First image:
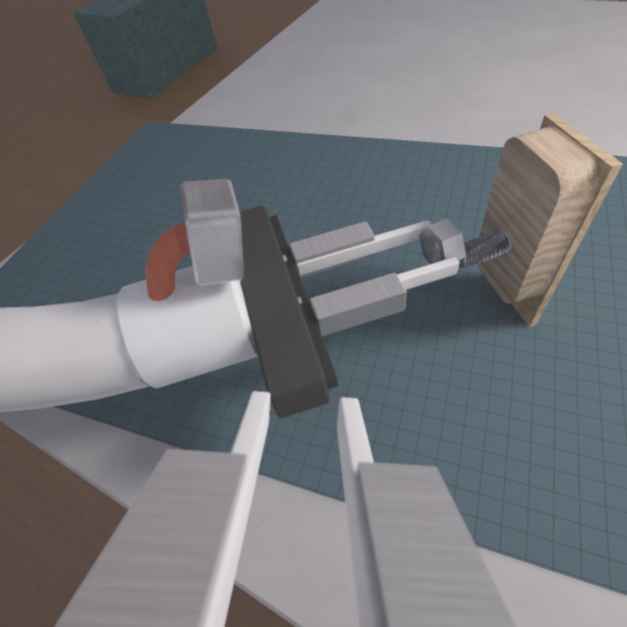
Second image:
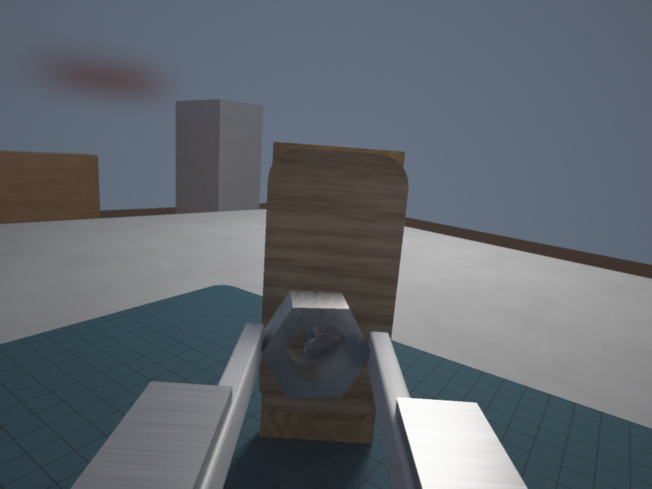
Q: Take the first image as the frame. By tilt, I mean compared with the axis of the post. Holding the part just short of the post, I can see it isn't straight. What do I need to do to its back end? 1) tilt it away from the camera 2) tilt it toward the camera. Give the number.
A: 1
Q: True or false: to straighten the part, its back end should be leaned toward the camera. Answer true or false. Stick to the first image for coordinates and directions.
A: false
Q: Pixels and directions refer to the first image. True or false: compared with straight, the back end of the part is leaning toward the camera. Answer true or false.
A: true
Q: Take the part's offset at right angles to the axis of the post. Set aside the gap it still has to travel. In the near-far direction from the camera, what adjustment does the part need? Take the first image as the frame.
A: Move it farther from the camera.
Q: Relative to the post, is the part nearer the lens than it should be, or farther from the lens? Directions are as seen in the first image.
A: Nearer
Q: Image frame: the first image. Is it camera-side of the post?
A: Yes.
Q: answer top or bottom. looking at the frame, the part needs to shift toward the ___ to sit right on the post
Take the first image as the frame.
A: bottom
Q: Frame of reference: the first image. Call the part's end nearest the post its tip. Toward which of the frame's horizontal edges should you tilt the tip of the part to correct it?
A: Toward the bottom edge
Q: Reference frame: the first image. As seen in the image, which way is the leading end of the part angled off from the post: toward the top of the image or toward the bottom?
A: top
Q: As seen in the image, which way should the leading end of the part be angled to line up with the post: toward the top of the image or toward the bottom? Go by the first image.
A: bottom
